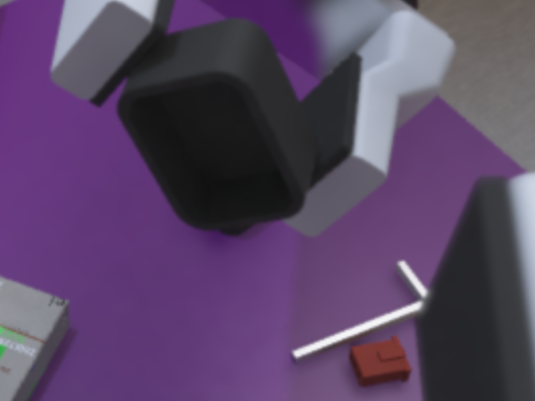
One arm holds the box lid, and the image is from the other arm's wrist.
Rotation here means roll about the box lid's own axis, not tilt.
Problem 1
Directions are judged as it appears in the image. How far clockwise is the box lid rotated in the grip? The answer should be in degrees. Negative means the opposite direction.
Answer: +30

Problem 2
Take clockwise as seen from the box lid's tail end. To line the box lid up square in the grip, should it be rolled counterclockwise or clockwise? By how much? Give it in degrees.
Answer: clockwise, 30°

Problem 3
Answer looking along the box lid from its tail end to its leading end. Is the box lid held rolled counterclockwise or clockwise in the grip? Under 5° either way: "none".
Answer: counterclockwise

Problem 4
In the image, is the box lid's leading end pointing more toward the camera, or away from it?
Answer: toward
